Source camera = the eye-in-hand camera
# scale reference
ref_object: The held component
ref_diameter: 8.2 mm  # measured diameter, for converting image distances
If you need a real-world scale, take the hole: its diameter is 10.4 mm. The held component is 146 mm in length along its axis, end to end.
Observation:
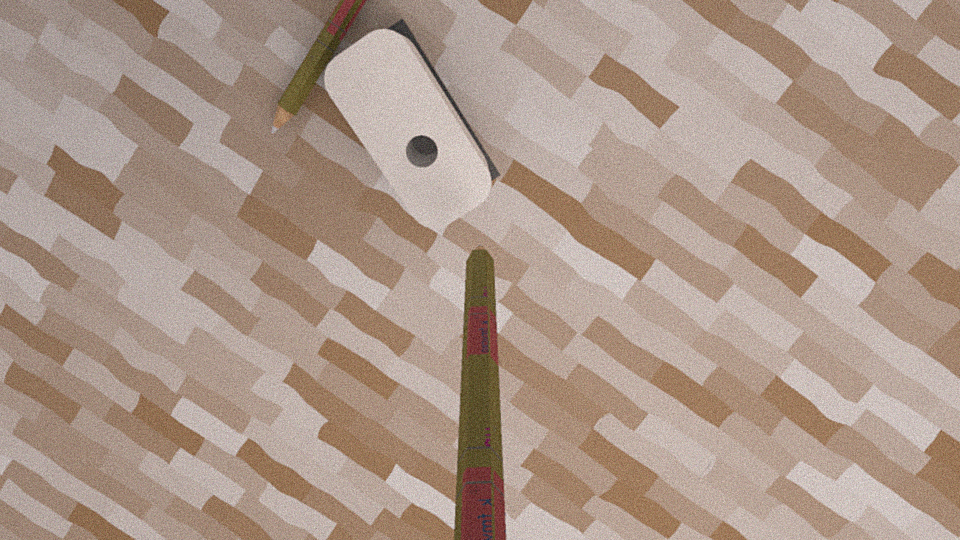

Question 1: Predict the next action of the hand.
Swing the held component's tail end 9 degrees toward the top of the picture, pivoting on its leading end. Move the held component 18 mm left and 27 mm toward the top of the picture. Then push it straight in.
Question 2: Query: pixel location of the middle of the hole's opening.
(421, 151)
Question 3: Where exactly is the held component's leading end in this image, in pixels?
(480, 245)
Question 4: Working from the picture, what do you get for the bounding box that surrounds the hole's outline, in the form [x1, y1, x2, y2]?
[405, 135, 437, 167]
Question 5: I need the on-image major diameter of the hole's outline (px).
33
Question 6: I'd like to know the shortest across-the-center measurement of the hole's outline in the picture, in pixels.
32
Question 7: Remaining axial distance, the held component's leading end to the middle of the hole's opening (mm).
Can't tell exactly from nearly end-on: about 7 to 29 mm. A look from the side would help.
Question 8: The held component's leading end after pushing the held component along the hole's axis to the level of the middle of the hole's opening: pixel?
(478, 231)
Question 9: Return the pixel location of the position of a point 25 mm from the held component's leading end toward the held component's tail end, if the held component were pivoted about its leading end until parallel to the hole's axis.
(482, 271)
